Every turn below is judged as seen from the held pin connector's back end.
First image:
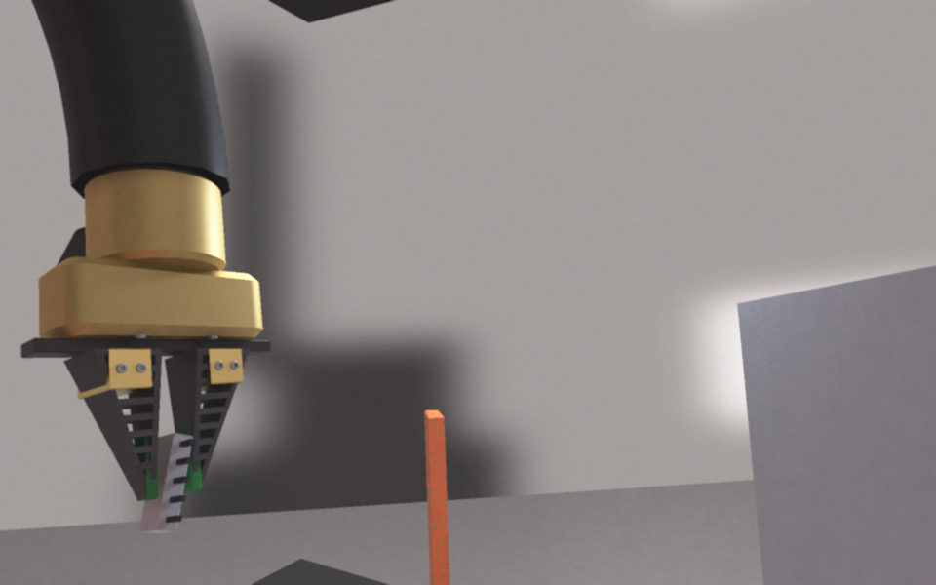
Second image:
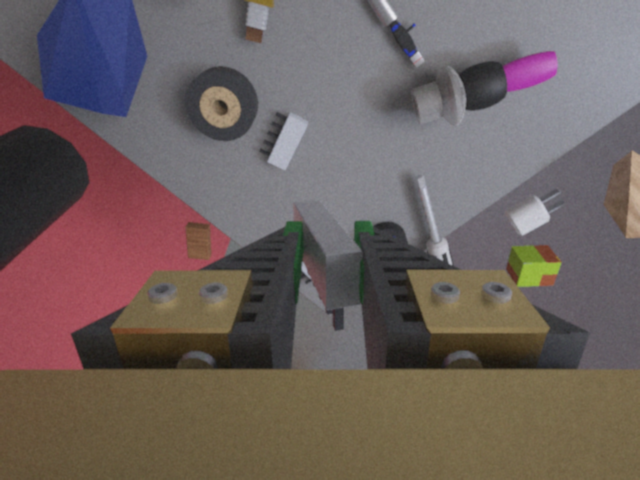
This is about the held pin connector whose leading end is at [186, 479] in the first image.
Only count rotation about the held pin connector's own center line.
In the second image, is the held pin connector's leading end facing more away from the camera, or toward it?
away

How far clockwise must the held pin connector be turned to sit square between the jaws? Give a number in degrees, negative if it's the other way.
15

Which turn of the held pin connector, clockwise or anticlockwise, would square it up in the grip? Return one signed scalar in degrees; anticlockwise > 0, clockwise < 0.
-15
